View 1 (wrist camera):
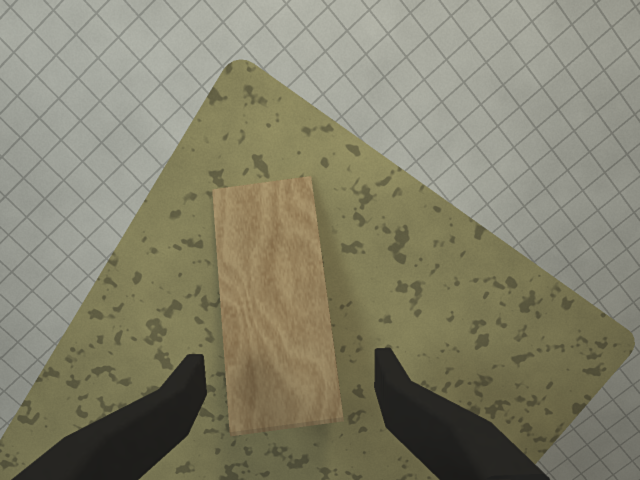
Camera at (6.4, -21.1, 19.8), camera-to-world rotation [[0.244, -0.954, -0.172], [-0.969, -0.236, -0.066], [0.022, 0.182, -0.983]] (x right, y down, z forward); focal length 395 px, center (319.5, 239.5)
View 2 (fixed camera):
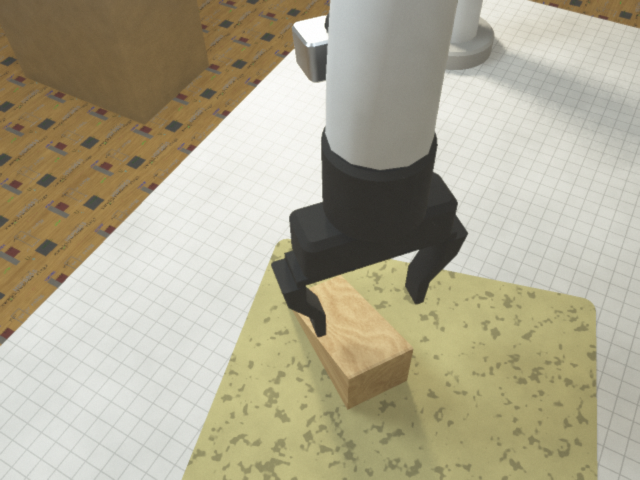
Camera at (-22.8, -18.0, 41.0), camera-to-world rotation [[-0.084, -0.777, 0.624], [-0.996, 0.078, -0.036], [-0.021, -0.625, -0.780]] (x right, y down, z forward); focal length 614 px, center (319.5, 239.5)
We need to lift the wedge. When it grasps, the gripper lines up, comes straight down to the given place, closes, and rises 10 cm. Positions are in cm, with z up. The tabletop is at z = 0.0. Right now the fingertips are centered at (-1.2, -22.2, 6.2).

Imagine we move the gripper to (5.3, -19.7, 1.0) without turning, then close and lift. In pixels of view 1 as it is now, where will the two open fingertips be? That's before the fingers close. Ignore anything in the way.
(209, 182) and (344, 179)

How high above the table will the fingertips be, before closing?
1.0 cm

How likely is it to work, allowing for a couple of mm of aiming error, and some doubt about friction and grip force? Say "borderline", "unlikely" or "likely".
unlikely

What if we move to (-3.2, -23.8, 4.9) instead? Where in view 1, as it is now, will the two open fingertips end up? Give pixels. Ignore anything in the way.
(243, 410) and (394, 405)

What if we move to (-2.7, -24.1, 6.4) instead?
(245, 426) and (413, 420)

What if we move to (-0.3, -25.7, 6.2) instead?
(302, 373) and (469, 368)

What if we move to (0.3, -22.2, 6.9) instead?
(208, 347) and (389, 341)
